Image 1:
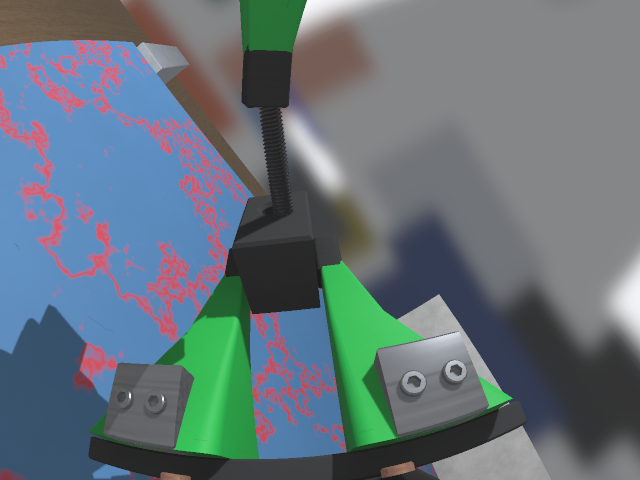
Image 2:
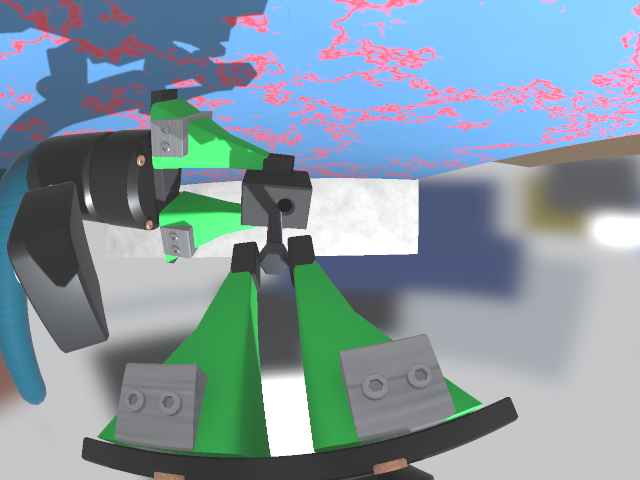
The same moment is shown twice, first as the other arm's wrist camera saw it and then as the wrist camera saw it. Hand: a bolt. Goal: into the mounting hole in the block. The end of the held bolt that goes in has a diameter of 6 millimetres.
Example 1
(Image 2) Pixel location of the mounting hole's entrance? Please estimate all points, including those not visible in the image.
(284, 206)
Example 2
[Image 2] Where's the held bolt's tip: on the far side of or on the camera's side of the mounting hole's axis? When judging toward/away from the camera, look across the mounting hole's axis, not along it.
far side
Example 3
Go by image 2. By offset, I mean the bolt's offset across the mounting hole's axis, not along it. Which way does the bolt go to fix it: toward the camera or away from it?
Toward the camera, 3 mm.
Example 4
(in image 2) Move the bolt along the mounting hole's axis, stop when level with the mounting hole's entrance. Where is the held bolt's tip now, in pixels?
(275, 213)
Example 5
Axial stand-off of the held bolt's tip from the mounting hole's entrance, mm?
0 mm
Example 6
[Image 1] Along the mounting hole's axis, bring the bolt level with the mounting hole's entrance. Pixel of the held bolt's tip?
(283, 211)
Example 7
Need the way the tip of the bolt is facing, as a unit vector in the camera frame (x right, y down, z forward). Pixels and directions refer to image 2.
[-0.15, -0.55, 0.82]
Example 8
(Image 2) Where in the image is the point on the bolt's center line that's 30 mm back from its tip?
(274, 252)
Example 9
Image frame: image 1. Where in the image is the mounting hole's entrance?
(271, 207)
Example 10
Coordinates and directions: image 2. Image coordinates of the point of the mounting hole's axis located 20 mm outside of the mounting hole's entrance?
(285, 229)
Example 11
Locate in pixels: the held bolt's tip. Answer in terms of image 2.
(275, 213)
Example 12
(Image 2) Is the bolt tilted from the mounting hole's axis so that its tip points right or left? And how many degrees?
0°
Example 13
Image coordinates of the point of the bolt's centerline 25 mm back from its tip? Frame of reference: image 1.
(271, 124)
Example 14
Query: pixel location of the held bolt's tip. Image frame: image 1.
(283, 211)
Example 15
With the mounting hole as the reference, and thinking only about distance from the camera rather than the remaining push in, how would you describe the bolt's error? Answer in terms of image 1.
Closer to the camera than the target
